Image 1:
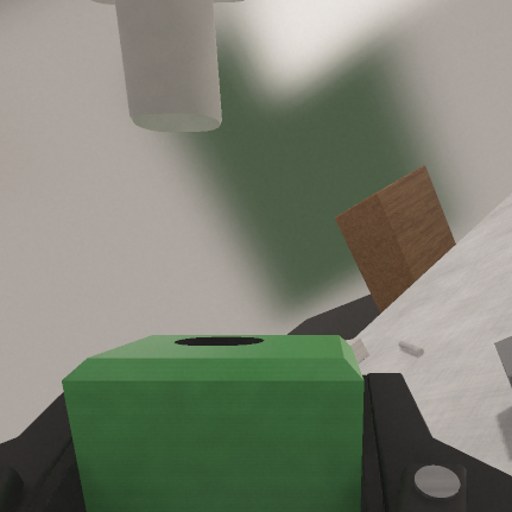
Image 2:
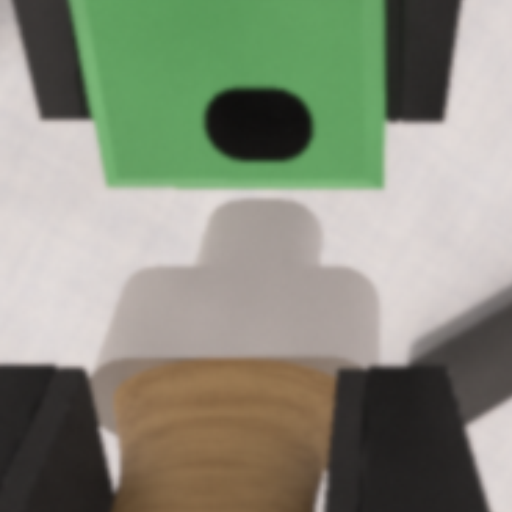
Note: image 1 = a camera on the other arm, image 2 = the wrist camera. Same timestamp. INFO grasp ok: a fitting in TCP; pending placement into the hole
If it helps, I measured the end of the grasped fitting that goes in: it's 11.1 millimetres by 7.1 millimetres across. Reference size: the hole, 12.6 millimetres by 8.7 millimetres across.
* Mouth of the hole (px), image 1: (219, 341)
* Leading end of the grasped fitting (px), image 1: (177, 123)
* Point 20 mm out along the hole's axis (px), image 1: (208, 184)
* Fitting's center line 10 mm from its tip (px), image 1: (167, 24)
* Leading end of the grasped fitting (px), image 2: (264, 232)
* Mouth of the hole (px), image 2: (258, 125)
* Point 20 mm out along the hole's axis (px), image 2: (237, 199)
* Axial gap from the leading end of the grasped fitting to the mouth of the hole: 27 mm
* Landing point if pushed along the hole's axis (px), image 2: (288, 127)
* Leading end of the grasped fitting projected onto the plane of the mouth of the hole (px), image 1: (196, 340)
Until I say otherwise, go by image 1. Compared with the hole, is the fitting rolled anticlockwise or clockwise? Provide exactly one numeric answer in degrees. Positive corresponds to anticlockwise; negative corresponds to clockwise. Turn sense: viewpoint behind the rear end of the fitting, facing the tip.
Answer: 0
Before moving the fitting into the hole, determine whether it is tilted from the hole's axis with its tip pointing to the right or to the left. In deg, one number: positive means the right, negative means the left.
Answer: 1
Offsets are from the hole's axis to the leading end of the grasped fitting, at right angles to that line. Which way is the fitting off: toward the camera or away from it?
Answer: Away from the camera, 1 mm.
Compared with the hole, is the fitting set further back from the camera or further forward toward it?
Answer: Further back
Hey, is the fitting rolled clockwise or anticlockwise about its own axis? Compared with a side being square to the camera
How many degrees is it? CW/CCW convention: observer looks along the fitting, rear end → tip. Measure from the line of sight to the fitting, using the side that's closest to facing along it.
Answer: Clockwise, 16°
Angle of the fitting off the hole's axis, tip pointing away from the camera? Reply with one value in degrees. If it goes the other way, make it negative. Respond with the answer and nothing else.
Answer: -1
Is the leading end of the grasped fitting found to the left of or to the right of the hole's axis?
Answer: Left
